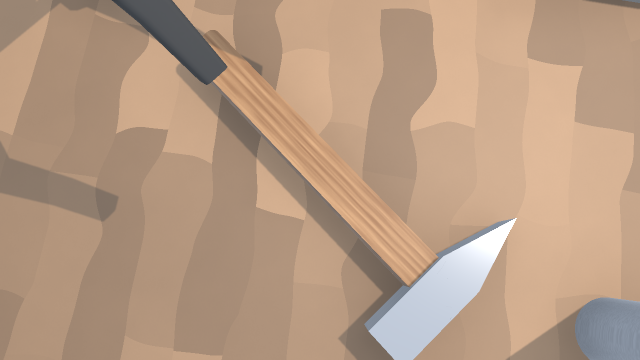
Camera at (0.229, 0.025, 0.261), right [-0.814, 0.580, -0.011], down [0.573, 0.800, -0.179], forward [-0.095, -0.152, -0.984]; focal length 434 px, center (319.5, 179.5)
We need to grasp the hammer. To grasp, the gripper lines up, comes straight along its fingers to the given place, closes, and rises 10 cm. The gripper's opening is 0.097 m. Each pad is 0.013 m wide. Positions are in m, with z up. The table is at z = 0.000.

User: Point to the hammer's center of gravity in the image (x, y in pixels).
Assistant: (418, 276)
